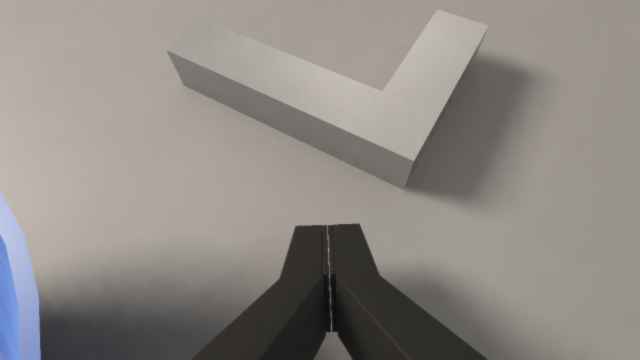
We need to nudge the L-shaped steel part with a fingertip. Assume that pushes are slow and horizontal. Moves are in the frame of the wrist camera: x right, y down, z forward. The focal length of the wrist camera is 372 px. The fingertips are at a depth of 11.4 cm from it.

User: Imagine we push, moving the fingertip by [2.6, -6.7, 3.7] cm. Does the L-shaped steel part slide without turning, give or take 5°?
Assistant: No

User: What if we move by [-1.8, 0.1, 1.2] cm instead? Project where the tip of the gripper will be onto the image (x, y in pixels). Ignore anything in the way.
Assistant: [273, 245]
